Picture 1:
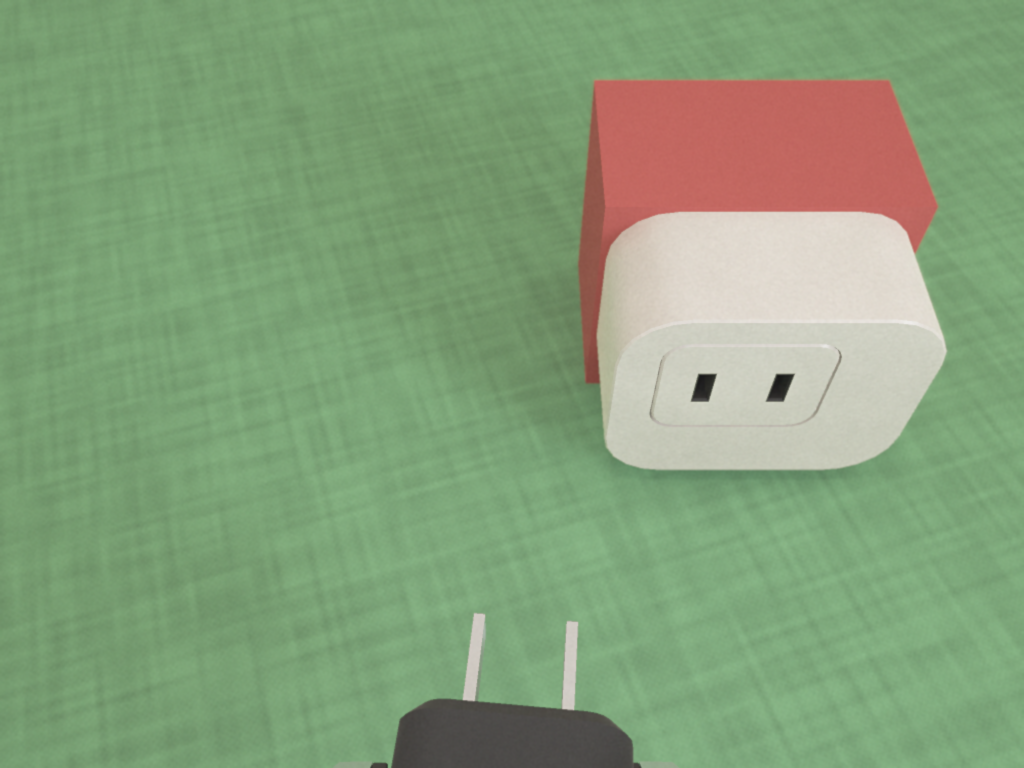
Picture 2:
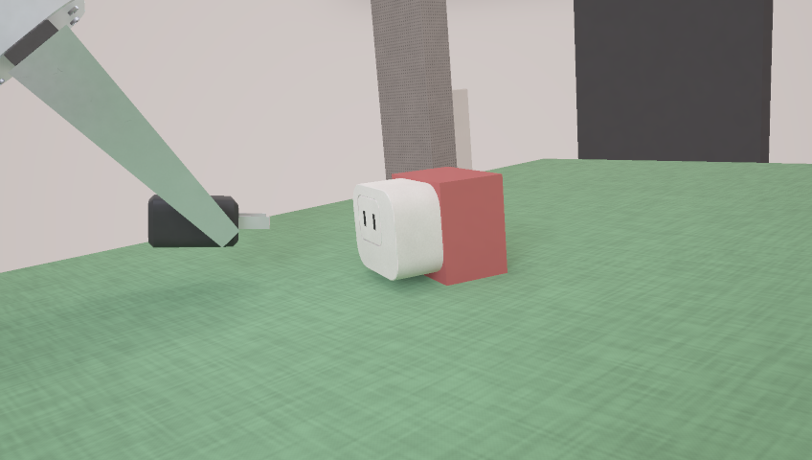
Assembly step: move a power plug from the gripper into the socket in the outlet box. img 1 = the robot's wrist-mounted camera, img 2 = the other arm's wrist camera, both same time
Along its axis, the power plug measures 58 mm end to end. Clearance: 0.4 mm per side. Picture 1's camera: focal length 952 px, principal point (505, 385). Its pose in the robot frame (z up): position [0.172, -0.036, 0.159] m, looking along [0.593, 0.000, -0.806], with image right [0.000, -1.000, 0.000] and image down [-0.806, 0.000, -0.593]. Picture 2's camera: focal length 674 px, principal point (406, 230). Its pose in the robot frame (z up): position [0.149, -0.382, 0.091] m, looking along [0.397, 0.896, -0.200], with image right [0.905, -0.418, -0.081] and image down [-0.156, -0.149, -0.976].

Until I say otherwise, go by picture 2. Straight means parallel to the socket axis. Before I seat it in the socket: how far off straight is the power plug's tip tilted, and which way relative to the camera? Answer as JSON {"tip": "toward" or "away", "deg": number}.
{"tip": "toward", "deg": 4}
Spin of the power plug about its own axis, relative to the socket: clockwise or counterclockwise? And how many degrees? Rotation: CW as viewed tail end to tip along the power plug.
0 degrees
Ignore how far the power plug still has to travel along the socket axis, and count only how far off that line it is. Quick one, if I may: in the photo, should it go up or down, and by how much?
Down, 8 mm
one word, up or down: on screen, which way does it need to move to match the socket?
down
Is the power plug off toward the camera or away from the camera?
away from the camera
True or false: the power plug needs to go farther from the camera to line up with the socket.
False
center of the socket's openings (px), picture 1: (741, 387)
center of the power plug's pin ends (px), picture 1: (525, 627)
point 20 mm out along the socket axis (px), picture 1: (760, 493)
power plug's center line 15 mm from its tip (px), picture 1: (516, 731)
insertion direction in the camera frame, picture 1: [0.00, -0.81, 0.59]
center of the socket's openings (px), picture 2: (369, 220)
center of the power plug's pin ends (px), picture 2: (267, 220)
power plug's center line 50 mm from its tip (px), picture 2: (165, 220)
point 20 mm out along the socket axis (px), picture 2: (330, 226)
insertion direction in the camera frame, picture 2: [0.90, -0.16, 0.40]
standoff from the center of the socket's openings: 42 mm
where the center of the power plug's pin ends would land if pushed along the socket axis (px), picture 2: (344, 209)
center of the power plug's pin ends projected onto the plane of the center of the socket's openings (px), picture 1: (522, 384)
